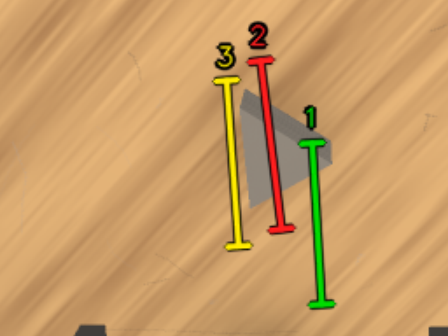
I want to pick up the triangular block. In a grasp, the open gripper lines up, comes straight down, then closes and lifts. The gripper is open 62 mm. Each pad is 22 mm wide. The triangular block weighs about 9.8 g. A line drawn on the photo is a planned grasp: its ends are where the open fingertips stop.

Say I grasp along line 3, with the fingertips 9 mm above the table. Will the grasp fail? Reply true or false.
false
